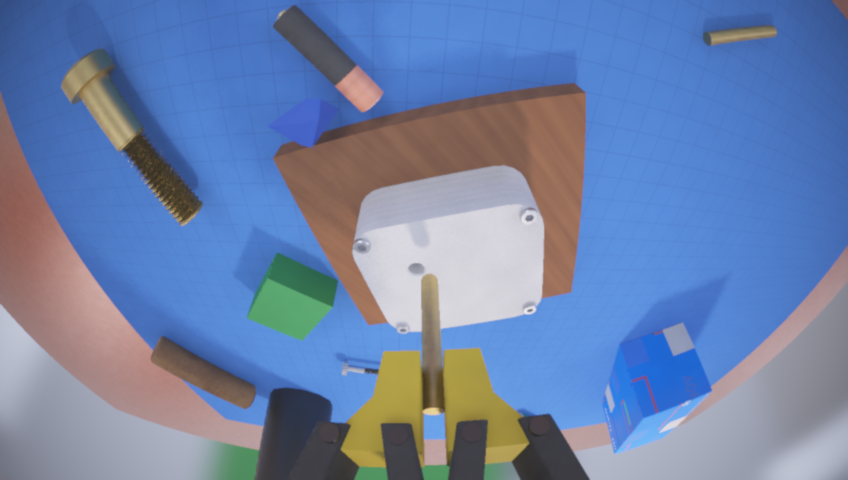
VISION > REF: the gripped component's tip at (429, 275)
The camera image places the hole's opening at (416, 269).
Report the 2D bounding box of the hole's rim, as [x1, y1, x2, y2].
[408, 264, 424, 275]
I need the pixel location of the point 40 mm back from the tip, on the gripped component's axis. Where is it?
(432, 383)
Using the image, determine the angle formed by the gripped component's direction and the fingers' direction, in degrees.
0 deg
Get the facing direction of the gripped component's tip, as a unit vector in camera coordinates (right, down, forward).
[-0.02, -0.68, 0.73]
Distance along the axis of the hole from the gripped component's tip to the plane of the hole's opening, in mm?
7.0 mm
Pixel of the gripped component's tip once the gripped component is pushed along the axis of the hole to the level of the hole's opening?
(428, 261)
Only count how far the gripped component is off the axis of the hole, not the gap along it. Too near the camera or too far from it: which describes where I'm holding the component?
Too near the camera.
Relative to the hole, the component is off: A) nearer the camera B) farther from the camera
A
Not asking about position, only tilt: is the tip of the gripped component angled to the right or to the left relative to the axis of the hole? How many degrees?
0 deg
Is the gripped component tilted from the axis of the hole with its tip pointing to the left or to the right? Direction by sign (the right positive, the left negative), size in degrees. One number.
0
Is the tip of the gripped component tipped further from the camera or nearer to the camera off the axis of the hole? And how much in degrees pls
0 deg
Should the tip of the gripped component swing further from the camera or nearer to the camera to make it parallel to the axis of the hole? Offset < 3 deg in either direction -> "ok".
ok
